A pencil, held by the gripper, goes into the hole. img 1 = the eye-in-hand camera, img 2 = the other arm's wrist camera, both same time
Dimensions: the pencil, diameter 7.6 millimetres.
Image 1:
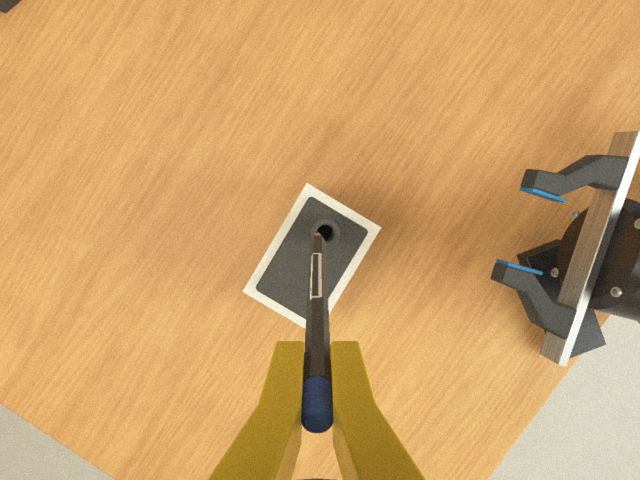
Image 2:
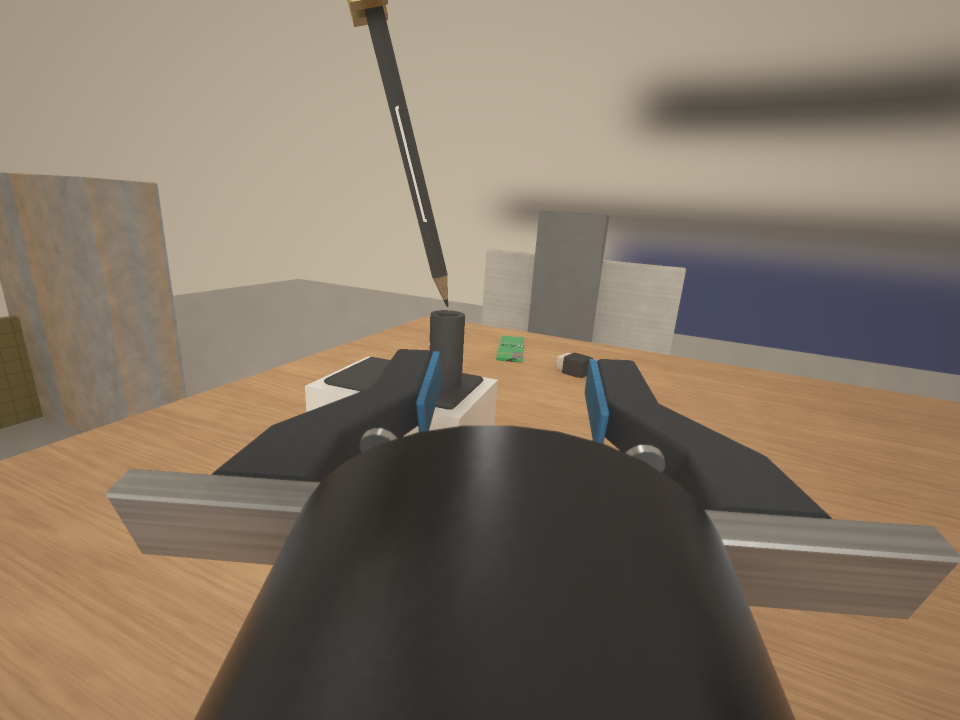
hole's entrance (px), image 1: [325, 233]
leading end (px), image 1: [317, 232]
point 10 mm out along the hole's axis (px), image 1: [325, 234]
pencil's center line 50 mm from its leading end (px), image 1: [317, 272]
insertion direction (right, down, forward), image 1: [0.00, -0.06, 1.00]
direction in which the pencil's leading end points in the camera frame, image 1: [0.00, -0.34, 0.94]
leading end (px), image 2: [447, 306]
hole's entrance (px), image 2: [447, 313]
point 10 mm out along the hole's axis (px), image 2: [448, 290]
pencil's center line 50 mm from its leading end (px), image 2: [417, 187]
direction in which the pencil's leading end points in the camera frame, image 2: [0.21, 0.91, 0.35]
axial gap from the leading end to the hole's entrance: 2.3 mm
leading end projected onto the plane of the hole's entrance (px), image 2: [447, 311]
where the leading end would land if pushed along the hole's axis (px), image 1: [317, 232]
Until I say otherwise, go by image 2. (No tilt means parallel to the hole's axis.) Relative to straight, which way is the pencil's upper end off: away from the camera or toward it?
Its upper end is off toward the camera.
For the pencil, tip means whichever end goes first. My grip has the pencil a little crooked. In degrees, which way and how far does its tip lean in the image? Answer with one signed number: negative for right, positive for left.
-16°
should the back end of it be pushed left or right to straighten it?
right
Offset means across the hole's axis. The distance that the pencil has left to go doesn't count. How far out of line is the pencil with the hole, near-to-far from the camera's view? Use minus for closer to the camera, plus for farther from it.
+3.6 mm
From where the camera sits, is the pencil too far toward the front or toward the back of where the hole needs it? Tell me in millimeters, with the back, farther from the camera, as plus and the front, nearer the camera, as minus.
+3.6 mm
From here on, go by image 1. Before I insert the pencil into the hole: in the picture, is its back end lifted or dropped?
Dropped
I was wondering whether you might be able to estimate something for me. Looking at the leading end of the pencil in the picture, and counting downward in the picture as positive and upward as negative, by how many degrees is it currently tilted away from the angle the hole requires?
-16°
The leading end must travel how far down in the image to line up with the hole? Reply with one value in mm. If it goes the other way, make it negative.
0.2
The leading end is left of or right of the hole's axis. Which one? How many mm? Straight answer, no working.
left, 3.7 mm
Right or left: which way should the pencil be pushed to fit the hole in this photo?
It should be pushed to the right.
